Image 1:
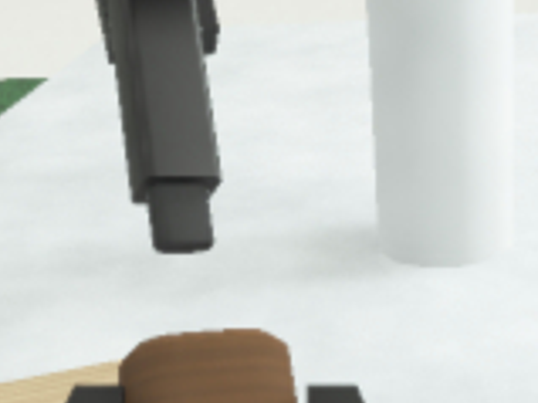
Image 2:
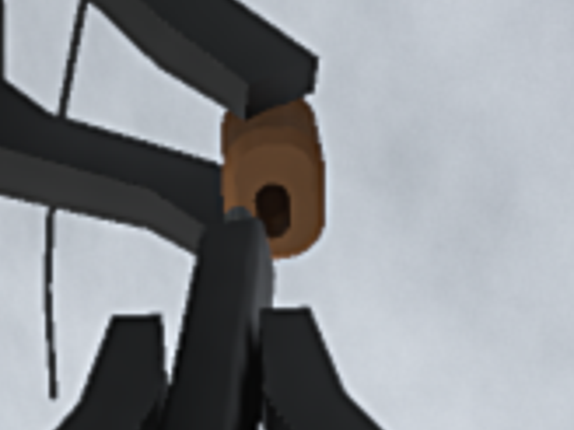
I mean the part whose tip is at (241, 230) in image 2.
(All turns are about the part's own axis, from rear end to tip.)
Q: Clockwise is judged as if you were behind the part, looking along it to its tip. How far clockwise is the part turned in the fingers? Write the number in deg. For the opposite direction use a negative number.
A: -10
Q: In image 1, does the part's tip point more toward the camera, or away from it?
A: Toward
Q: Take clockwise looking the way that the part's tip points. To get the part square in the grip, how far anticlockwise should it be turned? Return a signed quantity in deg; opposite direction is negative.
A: -10
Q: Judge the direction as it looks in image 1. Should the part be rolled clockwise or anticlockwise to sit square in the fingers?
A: Anticlockwise
